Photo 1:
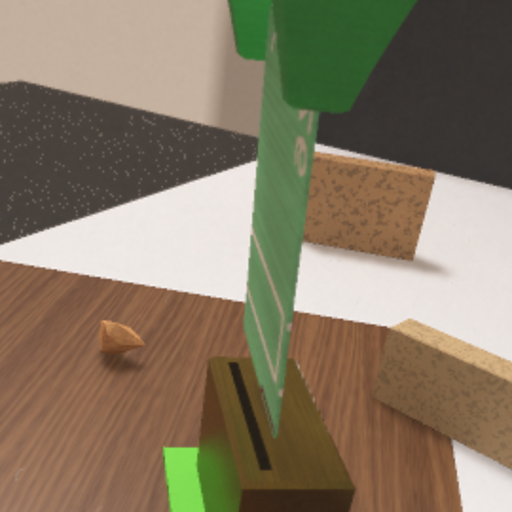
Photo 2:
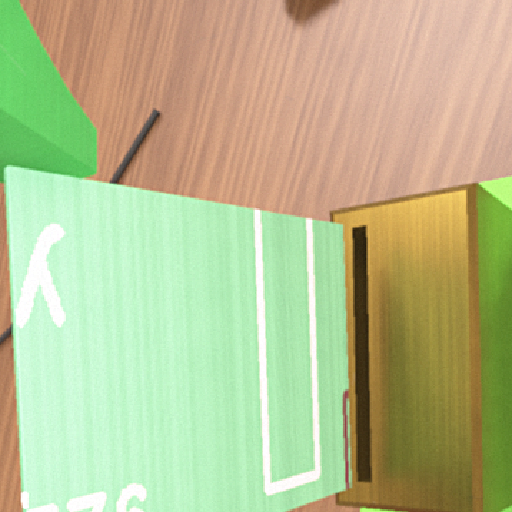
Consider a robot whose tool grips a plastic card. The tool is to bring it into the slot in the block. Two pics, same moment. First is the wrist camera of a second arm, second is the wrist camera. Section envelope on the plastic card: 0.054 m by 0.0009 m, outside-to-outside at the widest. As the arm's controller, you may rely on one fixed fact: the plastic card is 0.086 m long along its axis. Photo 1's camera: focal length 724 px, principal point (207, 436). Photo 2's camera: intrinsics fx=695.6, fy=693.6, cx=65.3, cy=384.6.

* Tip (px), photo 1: (258, 376)
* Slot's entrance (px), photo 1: (247, 410)
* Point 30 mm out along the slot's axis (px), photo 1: (262, 315)
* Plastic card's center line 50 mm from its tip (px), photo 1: (276, 200)
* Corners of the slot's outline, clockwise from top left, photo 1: (227, 362), (237, 362), (272, 470), (260, 470)
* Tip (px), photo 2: (345, 357)
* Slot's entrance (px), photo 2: (361, 354)
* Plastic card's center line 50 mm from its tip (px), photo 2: (196, 371)
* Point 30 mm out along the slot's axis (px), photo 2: (299, 348)
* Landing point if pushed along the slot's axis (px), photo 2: (367, 358)
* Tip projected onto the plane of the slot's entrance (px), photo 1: (252, 412)
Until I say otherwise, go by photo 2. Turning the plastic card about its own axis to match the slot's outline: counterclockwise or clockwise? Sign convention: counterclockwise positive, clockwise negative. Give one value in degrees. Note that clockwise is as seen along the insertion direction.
1
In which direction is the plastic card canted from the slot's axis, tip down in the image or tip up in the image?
Up
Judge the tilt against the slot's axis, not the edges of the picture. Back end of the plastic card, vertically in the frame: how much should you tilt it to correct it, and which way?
4°, up
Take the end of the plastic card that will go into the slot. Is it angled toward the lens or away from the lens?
Toward the lens
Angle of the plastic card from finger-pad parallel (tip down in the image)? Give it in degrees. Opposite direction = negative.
-4
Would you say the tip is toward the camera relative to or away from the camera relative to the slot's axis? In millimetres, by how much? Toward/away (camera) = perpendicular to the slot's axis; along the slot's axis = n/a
Toward, 1.3 mm
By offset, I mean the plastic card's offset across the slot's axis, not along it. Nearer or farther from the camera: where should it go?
farther
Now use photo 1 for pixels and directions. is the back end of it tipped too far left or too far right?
left
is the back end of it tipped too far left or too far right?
left
